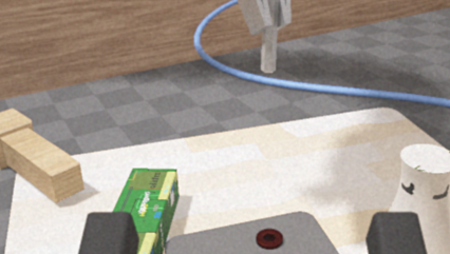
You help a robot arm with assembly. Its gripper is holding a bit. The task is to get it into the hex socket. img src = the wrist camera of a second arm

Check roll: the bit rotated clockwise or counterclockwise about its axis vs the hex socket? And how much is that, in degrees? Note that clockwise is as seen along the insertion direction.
Unclear from this view: somewhere between 7° clockwise and 24° counterclockwise. A closer look or another angle would help.
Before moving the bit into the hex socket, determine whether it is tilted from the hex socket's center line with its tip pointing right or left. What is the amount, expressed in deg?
left, 2°
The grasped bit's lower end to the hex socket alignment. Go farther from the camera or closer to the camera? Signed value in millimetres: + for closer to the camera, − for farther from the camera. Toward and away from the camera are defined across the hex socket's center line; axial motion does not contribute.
1.1
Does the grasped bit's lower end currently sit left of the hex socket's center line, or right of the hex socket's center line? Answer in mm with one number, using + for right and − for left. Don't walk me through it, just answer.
-1.1
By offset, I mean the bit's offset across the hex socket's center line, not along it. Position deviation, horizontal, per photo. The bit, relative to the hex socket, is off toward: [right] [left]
Left
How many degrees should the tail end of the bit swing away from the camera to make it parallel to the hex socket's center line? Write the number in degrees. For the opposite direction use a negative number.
1
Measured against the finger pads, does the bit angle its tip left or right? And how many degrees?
left, 1°
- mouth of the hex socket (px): (269, 236)
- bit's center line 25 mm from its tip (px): (270, 12)
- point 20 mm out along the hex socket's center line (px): (269, 202)
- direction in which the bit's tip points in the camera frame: [-0.02, 0.90, 0.44]
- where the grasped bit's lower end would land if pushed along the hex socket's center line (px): (267, 235)
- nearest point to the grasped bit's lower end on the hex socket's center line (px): (270, 71)
